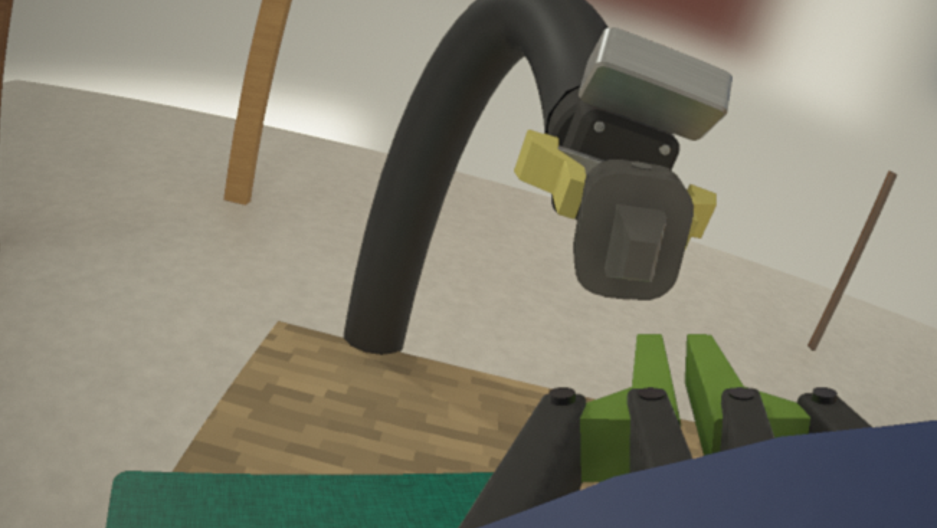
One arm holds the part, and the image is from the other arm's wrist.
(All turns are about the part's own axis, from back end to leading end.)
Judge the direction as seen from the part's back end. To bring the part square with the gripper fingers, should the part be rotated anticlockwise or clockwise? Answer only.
Anticlockwise
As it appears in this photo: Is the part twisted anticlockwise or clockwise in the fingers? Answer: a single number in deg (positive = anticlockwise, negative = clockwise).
11
